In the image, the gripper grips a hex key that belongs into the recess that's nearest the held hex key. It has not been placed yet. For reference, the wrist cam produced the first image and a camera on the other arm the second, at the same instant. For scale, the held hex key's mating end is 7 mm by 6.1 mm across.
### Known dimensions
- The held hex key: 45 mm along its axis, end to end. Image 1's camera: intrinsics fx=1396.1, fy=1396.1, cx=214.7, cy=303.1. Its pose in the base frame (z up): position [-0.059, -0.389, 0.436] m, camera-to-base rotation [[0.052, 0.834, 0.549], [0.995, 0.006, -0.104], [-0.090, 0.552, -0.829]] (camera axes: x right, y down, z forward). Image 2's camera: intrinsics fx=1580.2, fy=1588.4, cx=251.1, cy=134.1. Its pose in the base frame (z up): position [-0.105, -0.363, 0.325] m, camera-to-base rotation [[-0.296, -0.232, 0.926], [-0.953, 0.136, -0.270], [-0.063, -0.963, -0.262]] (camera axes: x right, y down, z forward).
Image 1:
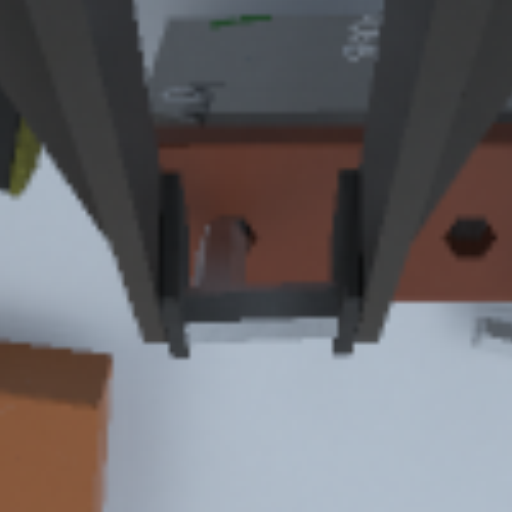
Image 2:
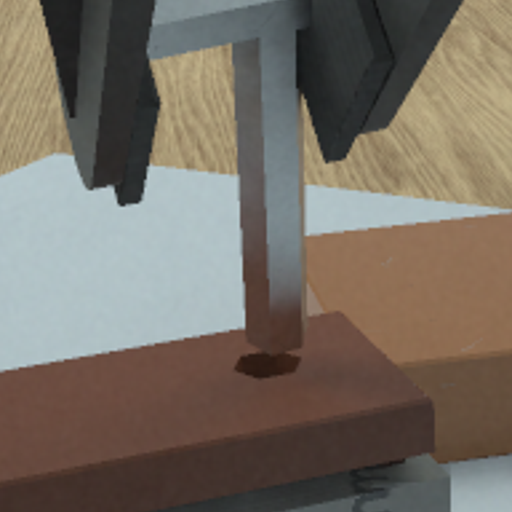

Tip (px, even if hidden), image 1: (223, 240)
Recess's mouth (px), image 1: (231, 237)
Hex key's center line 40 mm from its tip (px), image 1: (215, 312)
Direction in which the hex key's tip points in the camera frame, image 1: [0.03, -0.26, 0.97]
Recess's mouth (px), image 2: (267, 364)
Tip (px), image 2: (277, 336)
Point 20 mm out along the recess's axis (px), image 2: (256, 188)
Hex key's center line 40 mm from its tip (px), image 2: (265, 11)
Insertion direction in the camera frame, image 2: [0.06, 0.96, 0.26]
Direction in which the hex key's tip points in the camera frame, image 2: [0.04, 0.83, 0.56]
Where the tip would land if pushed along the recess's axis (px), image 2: (279, 368)
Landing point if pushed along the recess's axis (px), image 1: (225, 227)
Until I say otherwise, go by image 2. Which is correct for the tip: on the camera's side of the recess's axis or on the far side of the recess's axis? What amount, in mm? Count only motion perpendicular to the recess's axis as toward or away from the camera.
Camera's side, 1.4 mm
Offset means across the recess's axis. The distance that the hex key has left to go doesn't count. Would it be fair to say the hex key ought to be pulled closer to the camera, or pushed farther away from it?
pushed
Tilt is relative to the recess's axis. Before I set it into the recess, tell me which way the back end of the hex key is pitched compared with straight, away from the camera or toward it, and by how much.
Toward the camera by 19°
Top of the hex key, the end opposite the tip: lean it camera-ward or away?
Away
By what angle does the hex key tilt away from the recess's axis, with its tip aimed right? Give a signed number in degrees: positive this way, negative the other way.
-1
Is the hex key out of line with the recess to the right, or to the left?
right
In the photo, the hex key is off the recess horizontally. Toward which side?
The right side
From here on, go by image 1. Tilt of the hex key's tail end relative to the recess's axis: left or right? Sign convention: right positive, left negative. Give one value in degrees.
1
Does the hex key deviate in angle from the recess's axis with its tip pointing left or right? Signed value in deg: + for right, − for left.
-1
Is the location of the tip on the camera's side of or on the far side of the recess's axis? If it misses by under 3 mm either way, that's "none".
none
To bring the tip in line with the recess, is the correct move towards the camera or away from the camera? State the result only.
Away
